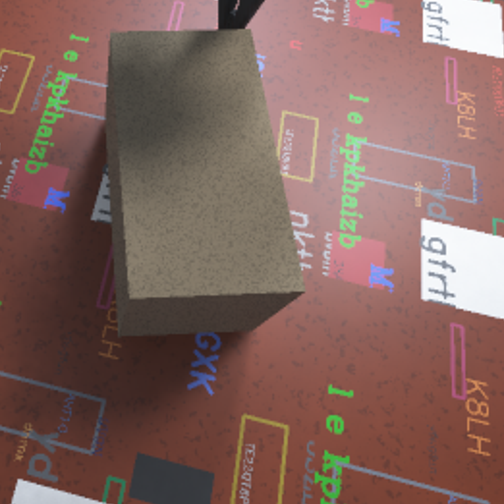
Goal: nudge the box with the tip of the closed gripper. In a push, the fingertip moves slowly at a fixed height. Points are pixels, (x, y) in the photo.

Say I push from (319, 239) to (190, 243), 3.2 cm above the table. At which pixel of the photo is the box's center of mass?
(183, 185)

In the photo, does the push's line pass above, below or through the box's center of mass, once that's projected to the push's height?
Below it

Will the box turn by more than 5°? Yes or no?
Yes
